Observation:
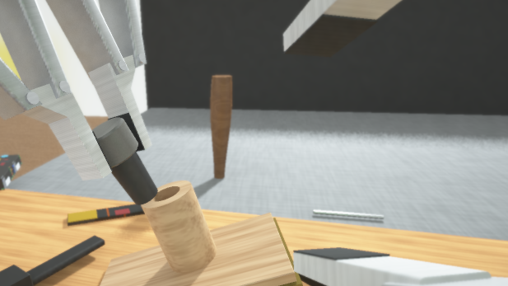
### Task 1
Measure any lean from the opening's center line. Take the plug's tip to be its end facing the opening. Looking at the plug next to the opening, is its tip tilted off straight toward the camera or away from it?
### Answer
Its tip is tilted off away from the camera.
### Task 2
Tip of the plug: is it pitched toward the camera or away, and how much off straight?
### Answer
Away, 9°
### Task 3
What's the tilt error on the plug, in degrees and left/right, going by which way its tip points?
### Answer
8° right
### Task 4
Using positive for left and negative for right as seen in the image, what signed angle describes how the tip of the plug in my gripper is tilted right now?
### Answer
-8°
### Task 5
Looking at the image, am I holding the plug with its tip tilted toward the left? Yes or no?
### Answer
No
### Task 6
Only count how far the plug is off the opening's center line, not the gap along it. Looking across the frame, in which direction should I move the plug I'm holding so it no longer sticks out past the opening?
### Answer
To the right.
